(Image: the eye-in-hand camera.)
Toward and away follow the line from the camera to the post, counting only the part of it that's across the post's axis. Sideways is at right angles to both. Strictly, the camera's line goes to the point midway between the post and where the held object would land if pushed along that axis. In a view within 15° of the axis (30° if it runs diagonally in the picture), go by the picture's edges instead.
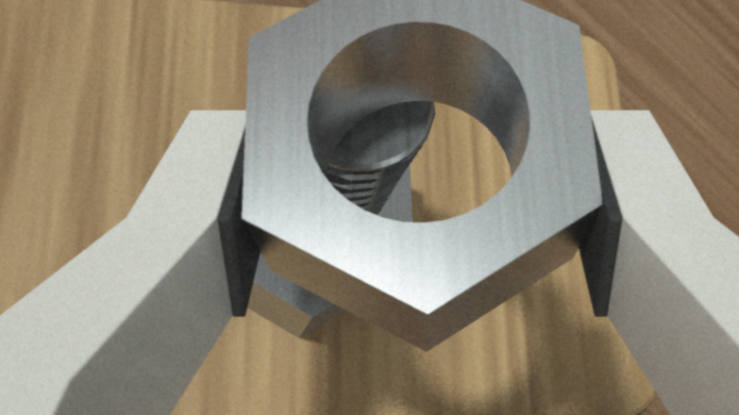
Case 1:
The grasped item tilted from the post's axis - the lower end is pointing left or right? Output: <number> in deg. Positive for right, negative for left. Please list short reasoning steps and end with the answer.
Lower end at (418, 184)
20 mm back along its center line: (418, 118)
If it were straight, that would be at (461, 123)
The difference has a component of 40.2 px left
At about 8.91 px/mm, that's 40.2 / 8.91 = 4.5 mm
Its back end leans asin(4.5 / 20) = 13° that way, so its lower end points right
Answer: 13

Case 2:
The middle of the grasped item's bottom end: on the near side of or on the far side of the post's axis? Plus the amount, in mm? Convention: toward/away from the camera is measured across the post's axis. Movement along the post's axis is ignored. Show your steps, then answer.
Lower end at (418, 184), post at (357, 92)
Gap along the axis ≈ 5.0 mm
Pushed straight on, it lands at (410, 196)
Its miss has a component of 67.1 px to the near side
Scale that way ≈ 6.45 px/mm
Offset = 67.1 / 6.45 = 10.4 mm
Answer: Near side, 10.4 mm

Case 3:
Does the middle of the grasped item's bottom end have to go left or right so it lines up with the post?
Left

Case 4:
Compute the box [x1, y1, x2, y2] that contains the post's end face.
[280, 25, 430, 163]

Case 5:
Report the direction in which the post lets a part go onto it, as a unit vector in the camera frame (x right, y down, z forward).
[-0.24, 0.37, 0.90]

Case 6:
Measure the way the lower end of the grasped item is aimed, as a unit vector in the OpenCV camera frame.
[0.00, 0.39, 0.92]

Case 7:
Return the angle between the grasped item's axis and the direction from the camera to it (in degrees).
22°

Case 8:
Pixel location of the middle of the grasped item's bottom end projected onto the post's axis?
(363, 76)
